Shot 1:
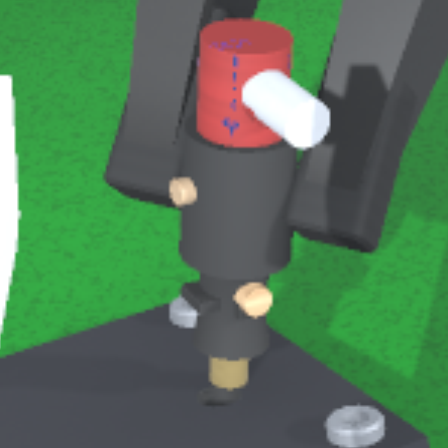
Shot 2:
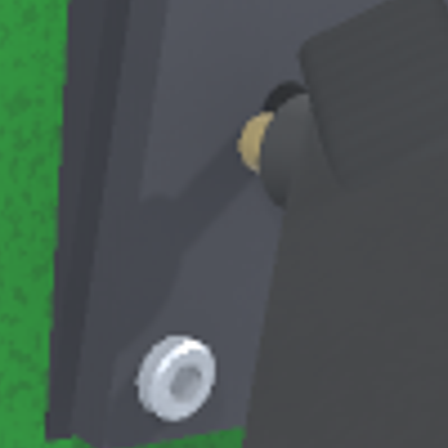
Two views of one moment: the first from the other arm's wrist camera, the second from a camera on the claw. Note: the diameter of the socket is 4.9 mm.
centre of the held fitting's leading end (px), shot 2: [262, 142]
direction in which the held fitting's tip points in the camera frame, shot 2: [-0.47, -0.13, 0.87]
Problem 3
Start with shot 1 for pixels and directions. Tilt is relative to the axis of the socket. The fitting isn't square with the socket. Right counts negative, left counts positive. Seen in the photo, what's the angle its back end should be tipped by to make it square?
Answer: 8°
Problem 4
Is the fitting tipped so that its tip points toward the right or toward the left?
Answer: Its tip points toward the left.
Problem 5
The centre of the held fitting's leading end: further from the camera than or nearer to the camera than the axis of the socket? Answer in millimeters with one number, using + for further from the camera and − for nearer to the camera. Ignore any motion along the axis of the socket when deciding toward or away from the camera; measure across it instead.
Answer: 2.7
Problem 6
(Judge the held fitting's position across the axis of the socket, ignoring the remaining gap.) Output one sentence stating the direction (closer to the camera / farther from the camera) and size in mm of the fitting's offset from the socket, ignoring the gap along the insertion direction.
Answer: The fitting is 2.7 mm farther from the camera.
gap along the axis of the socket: 0.5 mm
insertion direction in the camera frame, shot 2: [-0.54, -0.26, 0.80]
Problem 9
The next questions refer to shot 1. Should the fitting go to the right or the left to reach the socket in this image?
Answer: The left
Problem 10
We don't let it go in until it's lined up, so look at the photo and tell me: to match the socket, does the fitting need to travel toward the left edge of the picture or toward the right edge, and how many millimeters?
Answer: Toward the left edge, 1.3 mm
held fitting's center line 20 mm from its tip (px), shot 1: [237, 220]
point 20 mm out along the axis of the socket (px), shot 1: [199, 230]
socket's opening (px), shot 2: [285, 113]
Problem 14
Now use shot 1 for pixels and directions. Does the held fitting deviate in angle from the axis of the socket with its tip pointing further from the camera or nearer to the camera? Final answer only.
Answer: further
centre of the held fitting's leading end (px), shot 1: [228, 378]
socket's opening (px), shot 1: [218, 395]
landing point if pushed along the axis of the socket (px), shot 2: [257, 140]
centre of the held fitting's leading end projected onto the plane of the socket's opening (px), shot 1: [229, 382]
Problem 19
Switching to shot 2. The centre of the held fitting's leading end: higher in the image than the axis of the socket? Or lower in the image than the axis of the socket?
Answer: lower
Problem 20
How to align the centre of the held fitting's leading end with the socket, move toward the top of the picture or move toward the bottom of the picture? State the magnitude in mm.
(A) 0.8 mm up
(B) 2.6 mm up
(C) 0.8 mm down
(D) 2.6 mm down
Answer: B
